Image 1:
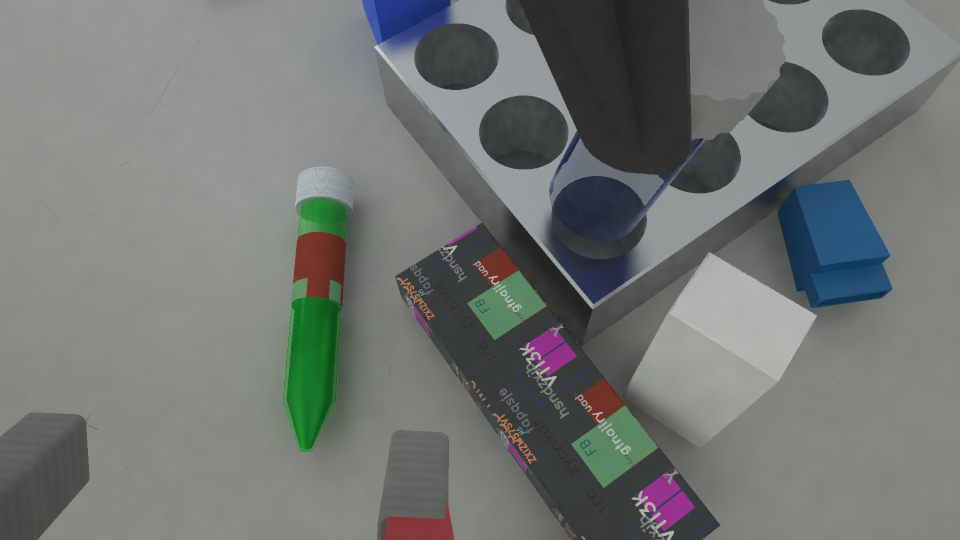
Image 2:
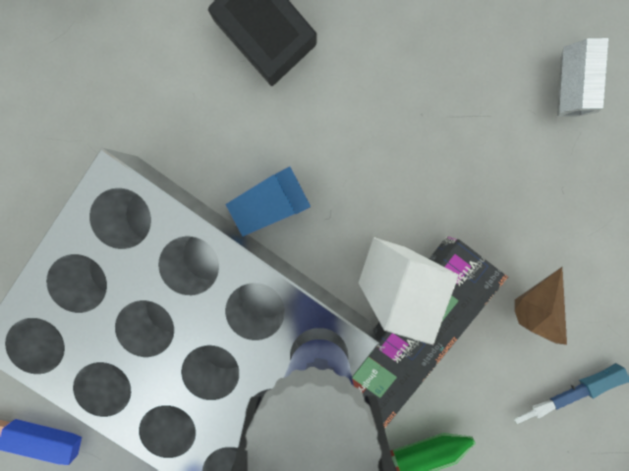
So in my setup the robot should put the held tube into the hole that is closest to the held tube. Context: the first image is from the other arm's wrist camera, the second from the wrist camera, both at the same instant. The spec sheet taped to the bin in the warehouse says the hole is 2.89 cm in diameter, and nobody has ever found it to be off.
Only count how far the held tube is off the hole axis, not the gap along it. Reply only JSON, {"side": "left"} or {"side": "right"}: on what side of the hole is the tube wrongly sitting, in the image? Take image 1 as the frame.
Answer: {"side": "left"}
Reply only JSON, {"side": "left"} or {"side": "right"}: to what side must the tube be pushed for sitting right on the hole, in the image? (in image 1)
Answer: {"side": "right"}
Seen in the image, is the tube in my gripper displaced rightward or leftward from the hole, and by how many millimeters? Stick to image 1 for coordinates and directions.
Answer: Leftward, 2.3 mm
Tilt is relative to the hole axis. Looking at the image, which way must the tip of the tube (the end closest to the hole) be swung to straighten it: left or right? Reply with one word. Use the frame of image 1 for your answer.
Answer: right
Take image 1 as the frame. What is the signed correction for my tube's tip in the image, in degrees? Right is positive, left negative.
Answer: 12°
